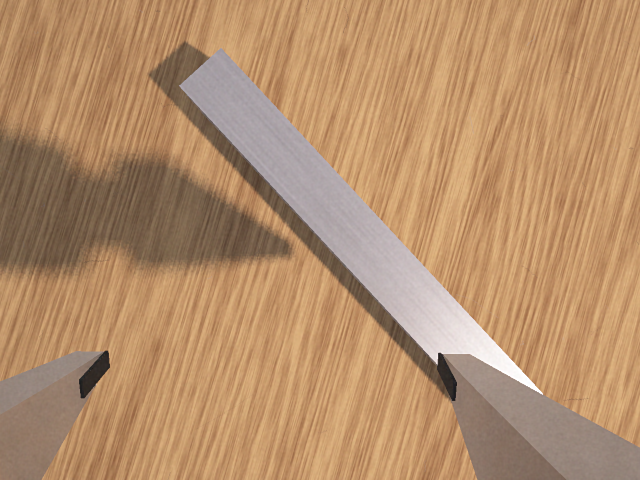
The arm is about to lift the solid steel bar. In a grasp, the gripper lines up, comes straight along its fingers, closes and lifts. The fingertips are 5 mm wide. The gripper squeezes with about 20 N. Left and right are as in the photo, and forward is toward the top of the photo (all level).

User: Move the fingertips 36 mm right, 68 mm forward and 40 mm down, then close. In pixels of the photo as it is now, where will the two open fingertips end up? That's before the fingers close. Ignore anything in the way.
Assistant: (271, 126) and (516, 129)

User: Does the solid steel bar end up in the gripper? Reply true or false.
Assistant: false
